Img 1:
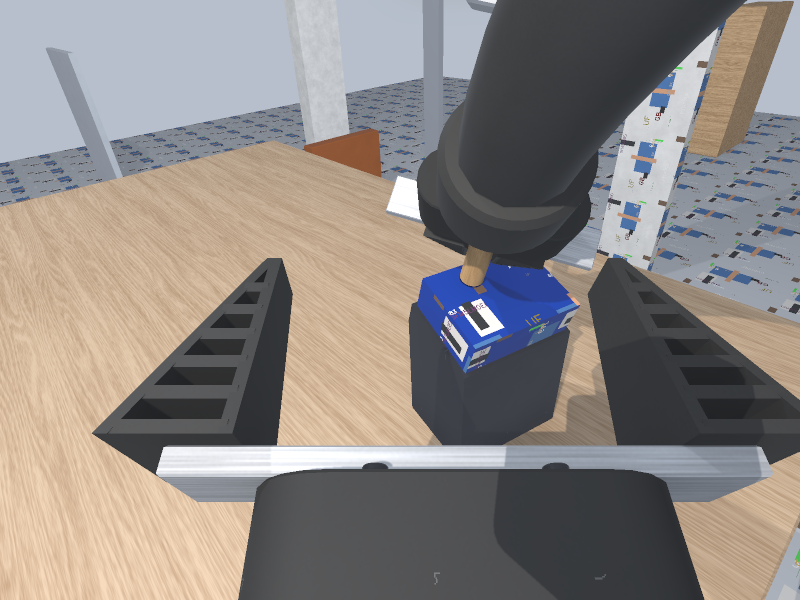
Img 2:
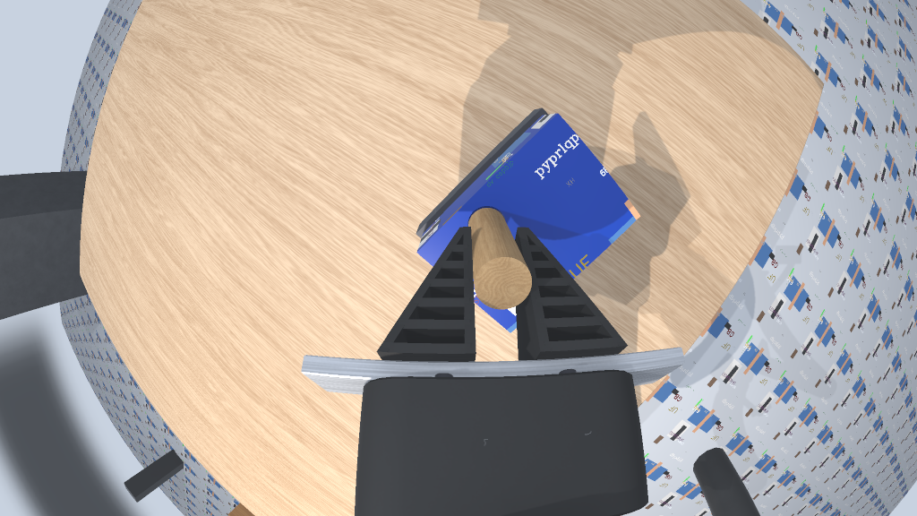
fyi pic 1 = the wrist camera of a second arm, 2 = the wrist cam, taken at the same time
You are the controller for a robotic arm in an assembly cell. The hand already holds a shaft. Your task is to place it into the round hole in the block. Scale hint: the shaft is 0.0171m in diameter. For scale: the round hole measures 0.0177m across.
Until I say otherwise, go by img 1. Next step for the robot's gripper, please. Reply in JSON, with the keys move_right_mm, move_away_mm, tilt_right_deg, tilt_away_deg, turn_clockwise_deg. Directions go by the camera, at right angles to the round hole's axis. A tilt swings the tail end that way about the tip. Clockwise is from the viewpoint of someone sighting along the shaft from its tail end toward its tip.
{"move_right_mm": 0.0, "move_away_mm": 0.2, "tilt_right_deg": 0, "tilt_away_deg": 0, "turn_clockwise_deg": 0}
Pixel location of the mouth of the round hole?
(471, 278)
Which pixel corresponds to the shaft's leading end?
(471, 277)
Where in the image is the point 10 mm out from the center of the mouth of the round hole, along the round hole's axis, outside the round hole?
(474, 268)
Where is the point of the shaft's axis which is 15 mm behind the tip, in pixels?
(476, 262)
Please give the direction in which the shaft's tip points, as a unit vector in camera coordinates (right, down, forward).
[-0.10, 0.65, 0.76]
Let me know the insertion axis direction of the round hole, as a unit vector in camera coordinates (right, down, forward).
[-0.10, 0.65, 0.76]
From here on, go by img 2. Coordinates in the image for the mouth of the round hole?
(486, 224)
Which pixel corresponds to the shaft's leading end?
(487, 225)
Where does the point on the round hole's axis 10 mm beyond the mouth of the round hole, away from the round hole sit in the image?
(488, 230)
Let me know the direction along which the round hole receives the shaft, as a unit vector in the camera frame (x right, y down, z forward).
[0.00, -0.37, 0.93]
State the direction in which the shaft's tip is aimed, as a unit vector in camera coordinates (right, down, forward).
[0.00, -0.37, 0.93]
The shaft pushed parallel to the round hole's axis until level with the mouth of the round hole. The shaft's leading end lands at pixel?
(486, 225)
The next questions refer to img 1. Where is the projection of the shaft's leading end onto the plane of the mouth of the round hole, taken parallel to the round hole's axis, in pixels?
(471, 278)
